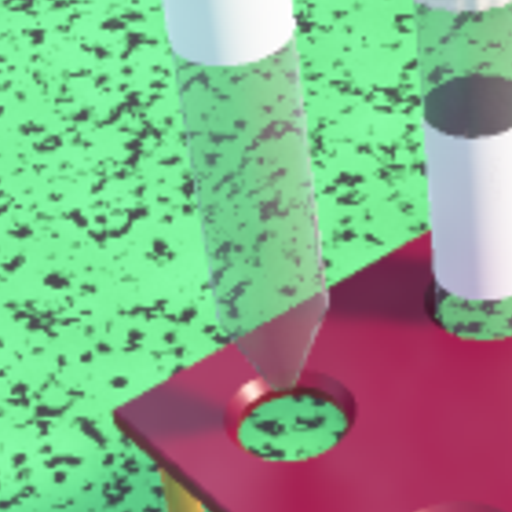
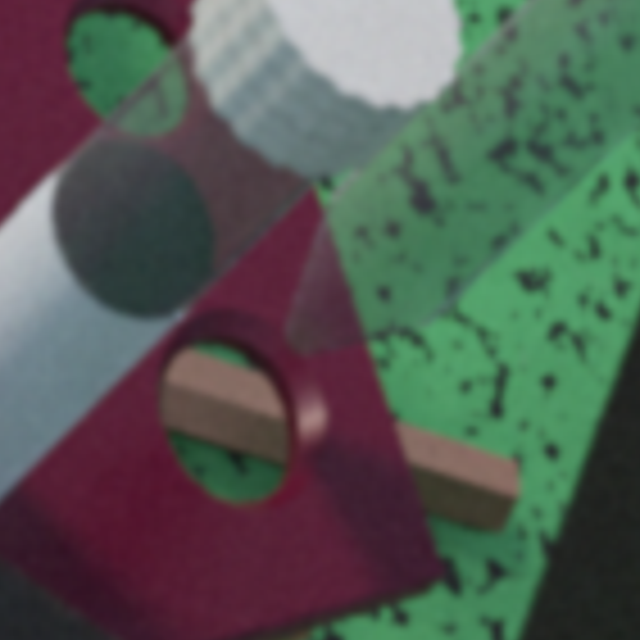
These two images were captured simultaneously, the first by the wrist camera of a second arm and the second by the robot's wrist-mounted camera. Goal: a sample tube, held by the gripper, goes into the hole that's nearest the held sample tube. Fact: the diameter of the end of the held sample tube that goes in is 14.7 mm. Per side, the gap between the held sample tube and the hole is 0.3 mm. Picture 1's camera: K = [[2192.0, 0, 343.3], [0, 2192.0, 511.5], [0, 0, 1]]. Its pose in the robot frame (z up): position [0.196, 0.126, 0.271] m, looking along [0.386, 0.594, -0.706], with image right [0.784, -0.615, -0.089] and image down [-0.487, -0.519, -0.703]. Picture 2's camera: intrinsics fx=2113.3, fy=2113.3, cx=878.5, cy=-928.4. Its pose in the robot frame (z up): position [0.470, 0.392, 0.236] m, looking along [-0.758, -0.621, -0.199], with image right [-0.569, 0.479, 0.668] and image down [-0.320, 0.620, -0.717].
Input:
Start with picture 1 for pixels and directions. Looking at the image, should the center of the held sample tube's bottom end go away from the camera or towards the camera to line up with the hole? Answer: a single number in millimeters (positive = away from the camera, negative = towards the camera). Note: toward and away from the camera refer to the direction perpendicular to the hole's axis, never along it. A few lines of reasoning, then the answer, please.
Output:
Picture 1: tip at (282, 382), hole at (290, 414)
Picture 2: tip at (301, 335), hole at (243, 405)
Let g be the gap along the axis, d the offset away from picture 1's camera, and s the offset to the right in picture 1
s ≈ -0.4 mm
In picture 1 it looks 4.4 mm out along the axis: 0.74 g + 0.67 d = 4.4
In picture 2 it looks 7.1 mm out along the axis: 0.72 g - 0.59 d - 0.38 s = 7.1
Solving: g = 7.9 mm, d = -2.1 mm
Final answer: 2.1
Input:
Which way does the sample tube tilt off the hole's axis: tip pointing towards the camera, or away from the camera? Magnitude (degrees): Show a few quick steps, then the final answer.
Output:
Tip at (282, 382)
50 mm back along its center line: (237, 69)
If it were straight, that would be at (237, 69)
The difference has a component of 0.0 px away from the camera
At about 4.7 px/mm, that's 0.0 / 4.7 = 0.0 mm
Its back end leans asin(0.0 / 50) = 0° that way
Final answer: 0°
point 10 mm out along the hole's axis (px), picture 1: (282, 360)
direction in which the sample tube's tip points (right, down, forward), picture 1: [0.09, 0.70, 0.71]
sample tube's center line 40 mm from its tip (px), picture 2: (572, 71)
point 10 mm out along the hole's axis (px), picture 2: (308, 342)
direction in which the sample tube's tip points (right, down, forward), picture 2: [-0.67, 0.72, 0.20]
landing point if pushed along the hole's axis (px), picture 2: (250, 385)
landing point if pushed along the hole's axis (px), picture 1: (289, 425)
